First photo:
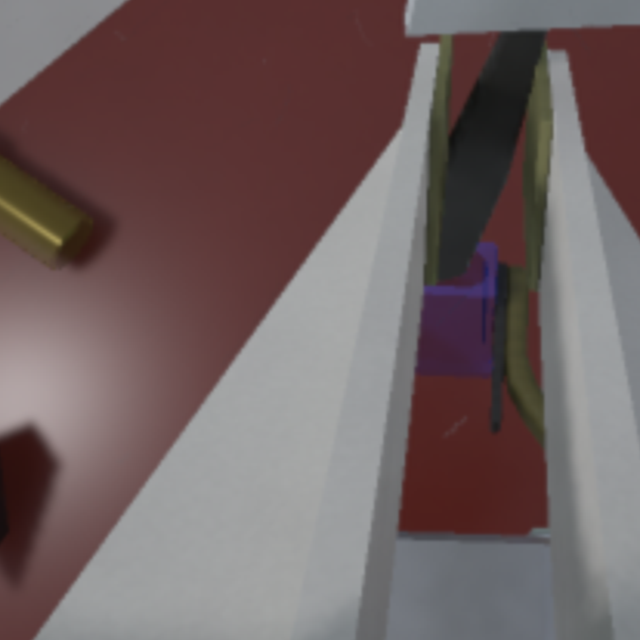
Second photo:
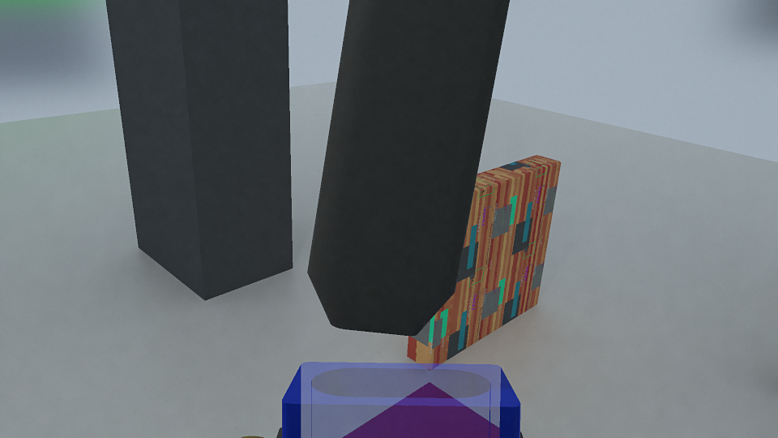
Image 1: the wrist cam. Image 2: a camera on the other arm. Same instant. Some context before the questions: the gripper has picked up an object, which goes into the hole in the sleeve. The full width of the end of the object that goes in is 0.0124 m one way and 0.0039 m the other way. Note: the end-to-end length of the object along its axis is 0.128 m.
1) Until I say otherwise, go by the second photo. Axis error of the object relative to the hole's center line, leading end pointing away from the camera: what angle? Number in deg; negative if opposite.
+4
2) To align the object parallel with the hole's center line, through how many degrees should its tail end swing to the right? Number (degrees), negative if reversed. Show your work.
Leading end at (374, 327)
20 mm back along its center line: (416, 85)
If it were straight, that would be at (376, 84)
The difference has a component of 39.7 px to the right
At about 12.5 px/mm, that's 39.7 / 12.5 = 3.2 mm
Its tail end leans asin(3.2 / 20) = 9° that way, so its leading end points to the left
=> -9
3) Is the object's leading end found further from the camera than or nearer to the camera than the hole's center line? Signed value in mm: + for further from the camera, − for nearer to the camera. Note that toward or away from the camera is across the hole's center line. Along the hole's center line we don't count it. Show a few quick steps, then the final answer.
The second photo: leading end at (374, 327), hole at (400, 382)
The first photo: leading end at (431, 275), hole at (445, 267)
Let g be the gap along the axis, d the offset away from the second photo's camera, and s the offset to the right in the second photo
s ≈ -2.3 mm
In the second photo it looks 4.3 mm out along the axis: 0.95 g + 0.32 d + 0.01 s = 4.3
In the first photo it looks -1.4 mm out along the axis: 0.42 g + 0.91 d - 0.07 s = -1.4
Solving: g = 6.1 mm, d = -4.5 mm
=> -4.5
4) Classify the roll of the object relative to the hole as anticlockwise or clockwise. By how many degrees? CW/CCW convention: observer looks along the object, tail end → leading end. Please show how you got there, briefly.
Across its leading end, its midline runs from (330, 323) to (417, 332)
Matched to the hole, that would run from (330, 320) to (418, 335)
So it's rolled about 12° anticlockwise
=> anticlockwise, 12°
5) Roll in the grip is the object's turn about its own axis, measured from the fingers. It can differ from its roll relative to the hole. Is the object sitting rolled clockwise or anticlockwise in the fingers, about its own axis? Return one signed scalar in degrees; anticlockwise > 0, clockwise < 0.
+12
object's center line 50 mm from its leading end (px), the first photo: (475, 159)
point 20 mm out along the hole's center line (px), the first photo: (444, 220)
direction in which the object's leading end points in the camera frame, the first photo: [-0.16, 0.47, 0.87]
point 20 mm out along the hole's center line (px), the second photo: (403, 162)
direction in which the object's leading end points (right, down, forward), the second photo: [-0.17, 0.98, 0.13]
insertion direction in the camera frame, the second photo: [-0.01, 1.00, 0.06]
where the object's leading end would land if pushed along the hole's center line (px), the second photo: (373, 400)
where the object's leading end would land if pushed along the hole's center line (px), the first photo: (432, 288)
